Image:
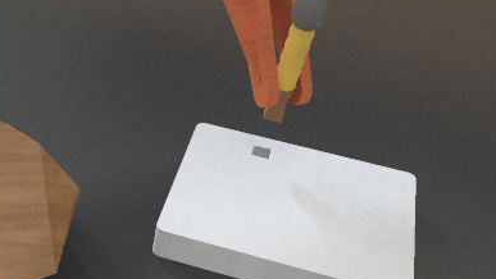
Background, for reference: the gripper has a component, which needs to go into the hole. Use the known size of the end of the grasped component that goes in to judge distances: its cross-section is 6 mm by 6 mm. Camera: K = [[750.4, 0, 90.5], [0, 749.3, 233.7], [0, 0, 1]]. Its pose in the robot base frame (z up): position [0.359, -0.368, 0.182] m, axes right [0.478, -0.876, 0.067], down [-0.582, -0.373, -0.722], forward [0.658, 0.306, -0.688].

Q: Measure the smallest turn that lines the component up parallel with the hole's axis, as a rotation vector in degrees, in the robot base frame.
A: [-3, -1, 0]

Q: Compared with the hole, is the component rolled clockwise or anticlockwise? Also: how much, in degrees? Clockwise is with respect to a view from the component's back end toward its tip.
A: Unclear from this view: somewhere between 25° clockwise and 8° anticlockwise. I'd look again from closer, or from another side.

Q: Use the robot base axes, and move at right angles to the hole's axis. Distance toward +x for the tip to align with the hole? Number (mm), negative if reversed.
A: 1.8

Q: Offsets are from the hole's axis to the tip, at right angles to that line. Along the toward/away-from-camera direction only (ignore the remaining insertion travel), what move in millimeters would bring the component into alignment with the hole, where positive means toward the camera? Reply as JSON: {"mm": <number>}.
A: {"mm": -1.8}

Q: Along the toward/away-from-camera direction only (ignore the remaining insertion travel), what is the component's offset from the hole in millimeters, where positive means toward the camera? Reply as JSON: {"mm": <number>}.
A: {"mm": 1.8}

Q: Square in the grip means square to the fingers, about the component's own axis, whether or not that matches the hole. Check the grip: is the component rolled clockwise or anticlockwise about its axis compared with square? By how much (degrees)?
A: Hard to tell from this view: probably between 36° clockwise and 3° clockwise. I'd look again from closer, or from another side.

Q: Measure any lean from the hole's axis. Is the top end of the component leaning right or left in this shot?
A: Right.

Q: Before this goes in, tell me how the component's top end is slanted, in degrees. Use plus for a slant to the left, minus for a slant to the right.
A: -3°

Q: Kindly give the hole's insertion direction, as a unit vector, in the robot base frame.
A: [0.00, 0.00, -1.00]

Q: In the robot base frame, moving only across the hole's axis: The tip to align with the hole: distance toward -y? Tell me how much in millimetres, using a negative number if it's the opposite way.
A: -0.2
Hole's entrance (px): (261, 151)
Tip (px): (268, 128)
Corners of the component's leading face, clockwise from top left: (260, 122), (276, 126), (275, 135), (259, 131)
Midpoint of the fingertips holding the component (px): (284, 104)
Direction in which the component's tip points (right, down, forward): [-0.12, 0.71, 0.70]
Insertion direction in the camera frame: [-0.07, 0.72, 0.69]
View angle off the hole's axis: 55°
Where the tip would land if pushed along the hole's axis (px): (260, 154)
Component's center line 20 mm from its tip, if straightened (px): (281, 82)
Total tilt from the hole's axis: 3°
